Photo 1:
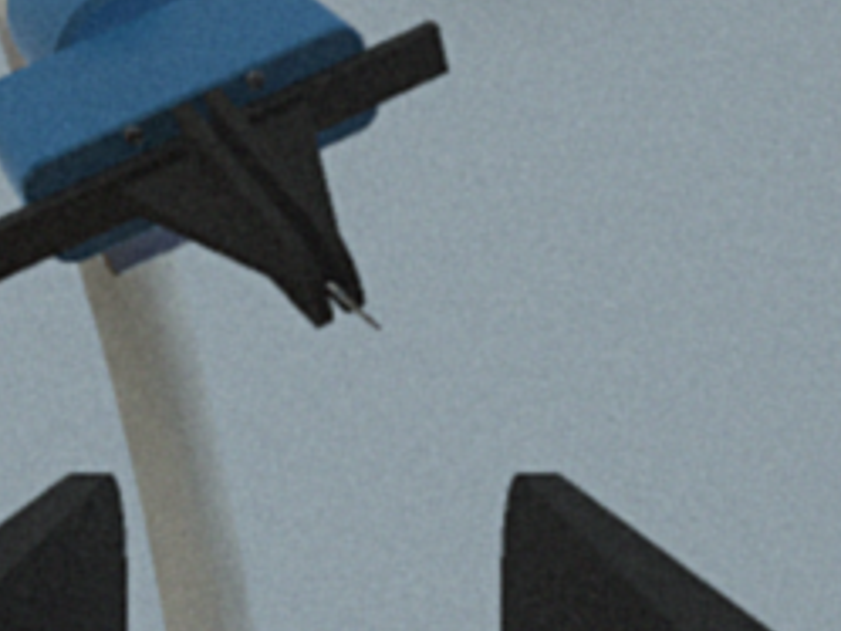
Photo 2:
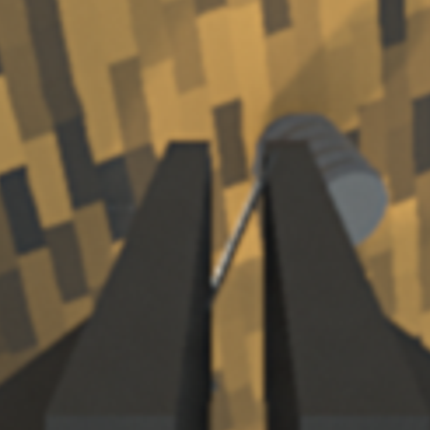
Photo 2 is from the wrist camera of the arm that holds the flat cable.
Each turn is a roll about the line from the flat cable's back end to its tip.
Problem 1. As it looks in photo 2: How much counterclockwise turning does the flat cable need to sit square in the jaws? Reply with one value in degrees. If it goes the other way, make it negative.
23.3
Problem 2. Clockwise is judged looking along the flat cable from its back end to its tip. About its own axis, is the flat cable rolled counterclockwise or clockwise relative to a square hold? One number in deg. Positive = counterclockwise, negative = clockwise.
-23.3
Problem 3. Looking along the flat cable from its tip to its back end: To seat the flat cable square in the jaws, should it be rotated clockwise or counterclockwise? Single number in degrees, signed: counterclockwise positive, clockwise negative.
-23.3
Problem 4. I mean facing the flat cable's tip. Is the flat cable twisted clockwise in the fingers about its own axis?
No
